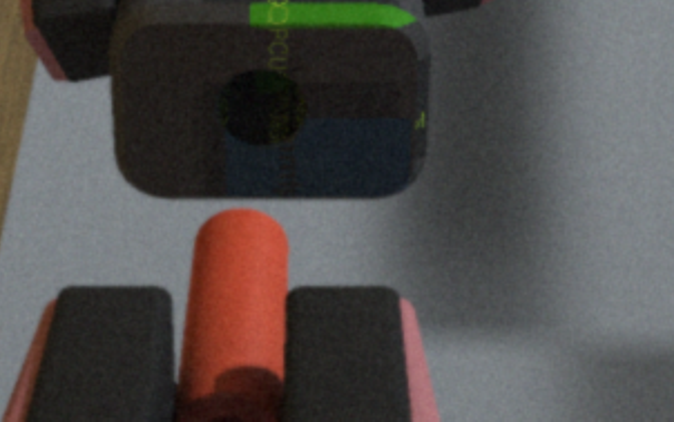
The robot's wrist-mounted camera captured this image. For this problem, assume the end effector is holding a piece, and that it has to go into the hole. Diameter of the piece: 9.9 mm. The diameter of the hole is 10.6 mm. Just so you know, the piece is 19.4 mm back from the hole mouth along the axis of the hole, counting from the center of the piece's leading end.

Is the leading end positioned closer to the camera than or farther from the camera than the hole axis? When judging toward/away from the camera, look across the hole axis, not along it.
farther

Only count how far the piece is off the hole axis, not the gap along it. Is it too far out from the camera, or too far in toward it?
Too far out from the camera, 3.3 mm.

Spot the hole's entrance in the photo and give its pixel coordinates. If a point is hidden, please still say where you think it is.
[261, 109]

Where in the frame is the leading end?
[241, 247]

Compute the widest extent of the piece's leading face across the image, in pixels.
94

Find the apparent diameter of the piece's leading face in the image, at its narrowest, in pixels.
76

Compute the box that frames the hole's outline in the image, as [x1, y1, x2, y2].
[217, 71, 305, 147]

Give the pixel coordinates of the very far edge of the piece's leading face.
[238, 285]

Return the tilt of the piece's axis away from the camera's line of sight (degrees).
41

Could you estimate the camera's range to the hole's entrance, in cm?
15.1 cm

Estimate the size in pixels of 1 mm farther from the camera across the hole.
7.1

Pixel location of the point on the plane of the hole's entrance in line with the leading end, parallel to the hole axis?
[249, 132]

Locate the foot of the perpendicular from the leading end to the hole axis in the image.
[254, 221]
